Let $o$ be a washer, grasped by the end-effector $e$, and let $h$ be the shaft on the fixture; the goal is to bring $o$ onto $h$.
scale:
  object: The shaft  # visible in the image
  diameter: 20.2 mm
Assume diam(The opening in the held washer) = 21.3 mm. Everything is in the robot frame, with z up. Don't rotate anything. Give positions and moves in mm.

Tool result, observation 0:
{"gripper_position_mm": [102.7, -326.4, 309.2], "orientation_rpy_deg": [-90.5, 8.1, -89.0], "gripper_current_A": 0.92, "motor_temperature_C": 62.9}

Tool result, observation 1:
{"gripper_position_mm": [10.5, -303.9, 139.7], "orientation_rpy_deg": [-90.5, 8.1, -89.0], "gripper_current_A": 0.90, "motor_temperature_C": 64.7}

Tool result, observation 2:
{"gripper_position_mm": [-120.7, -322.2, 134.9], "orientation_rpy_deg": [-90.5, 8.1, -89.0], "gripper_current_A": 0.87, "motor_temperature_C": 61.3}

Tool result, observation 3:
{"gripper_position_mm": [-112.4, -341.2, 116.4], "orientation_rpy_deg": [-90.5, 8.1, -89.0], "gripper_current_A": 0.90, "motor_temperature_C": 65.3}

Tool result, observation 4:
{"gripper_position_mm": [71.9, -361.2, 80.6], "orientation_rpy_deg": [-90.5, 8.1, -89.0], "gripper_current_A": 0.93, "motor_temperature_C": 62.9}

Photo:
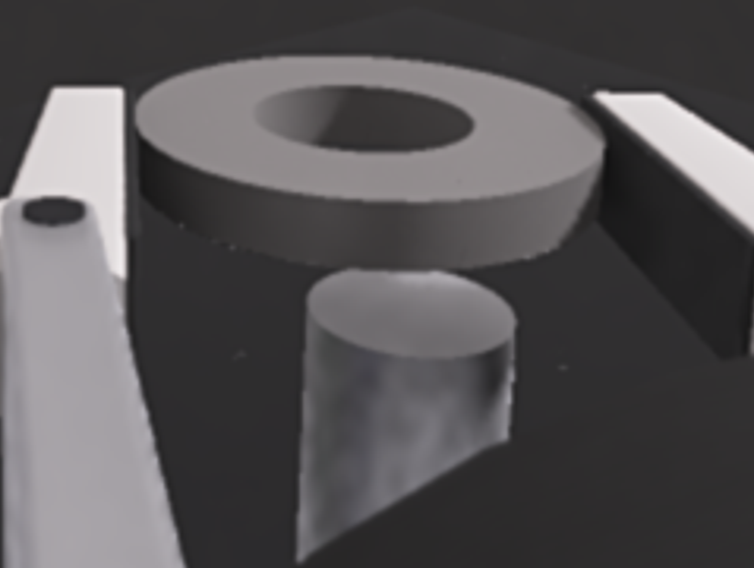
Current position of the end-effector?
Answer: [71.9, -361.2, 80.6]
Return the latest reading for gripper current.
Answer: 0.93 A
